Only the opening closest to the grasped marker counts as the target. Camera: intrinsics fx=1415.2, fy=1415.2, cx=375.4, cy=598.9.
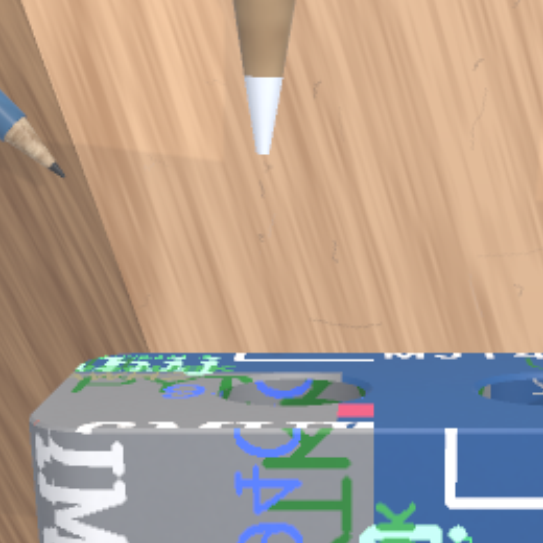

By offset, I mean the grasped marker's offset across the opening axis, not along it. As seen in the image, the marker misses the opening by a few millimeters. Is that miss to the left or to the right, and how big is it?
To the left, 2.3 mm
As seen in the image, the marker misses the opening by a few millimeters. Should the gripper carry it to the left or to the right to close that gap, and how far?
To the right, 2.3 mm
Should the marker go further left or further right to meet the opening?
right
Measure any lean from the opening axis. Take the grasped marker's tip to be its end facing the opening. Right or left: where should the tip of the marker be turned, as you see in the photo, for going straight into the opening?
right
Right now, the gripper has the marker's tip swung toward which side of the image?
Left
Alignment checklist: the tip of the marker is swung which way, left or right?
left
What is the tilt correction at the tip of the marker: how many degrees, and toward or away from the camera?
1.7° toward the camera
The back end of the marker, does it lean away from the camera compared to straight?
No
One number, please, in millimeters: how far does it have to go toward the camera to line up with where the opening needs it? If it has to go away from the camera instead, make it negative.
+4.6 mm
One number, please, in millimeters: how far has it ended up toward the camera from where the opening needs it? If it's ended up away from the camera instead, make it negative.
-4.6 mm
